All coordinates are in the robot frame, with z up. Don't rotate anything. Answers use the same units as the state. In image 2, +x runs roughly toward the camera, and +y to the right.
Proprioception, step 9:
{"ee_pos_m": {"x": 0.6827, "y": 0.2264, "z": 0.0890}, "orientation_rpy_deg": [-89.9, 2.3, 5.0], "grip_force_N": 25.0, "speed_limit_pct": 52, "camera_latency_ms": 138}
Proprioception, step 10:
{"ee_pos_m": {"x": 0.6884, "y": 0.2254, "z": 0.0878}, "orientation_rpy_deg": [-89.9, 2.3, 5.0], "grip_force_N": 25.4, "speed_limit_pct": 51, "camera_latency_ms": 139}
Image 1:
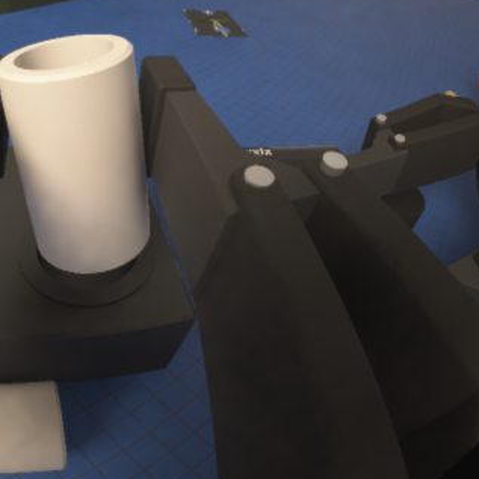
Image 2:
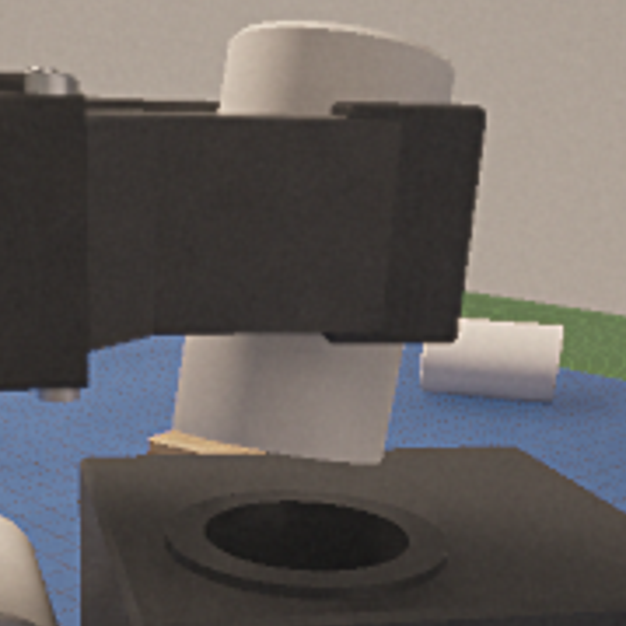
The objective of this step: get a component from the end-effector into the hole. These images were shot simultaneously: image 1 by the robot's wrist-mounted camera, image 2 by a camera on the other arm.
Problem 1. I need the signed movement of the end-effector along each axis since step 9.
{"x": 0.0057, "y": -0.0010, "z": -0.0012}

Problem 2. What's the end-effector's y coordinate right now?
0.2254 m
